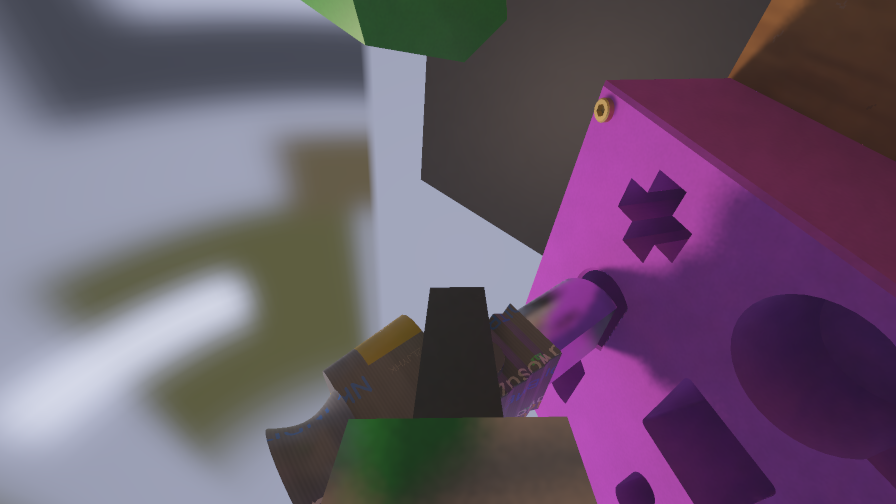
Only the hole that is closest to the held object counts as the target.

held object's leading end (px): (588, 312)
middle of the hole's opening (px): (598, 310)
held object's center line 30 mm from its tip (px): (514, 365)
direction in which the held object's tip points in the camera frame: [0.79, -0.40, 0.46]
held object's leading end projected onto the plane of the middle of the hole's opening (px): (599, 310)
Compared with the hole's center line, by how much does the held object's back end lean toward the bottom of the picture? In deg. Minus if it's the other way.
18
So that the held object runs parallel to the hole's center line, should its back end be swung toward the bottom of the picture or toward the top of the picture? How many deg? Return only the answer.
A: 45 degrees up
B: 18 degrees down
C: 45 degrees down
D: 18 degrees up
D
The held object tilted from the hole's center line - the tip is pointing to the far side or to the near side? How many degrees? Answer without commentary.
far side, 8 degrees
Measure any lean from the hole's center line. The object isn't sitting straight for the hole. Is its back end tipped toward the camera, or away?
Toward
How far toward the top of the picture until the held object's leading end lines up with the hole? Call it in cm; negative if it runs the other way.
0.0
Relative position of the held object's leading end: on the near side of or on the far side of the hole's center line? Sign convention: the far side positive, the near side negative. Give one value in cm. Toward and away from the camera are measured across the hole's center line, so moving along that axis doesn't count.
0.0
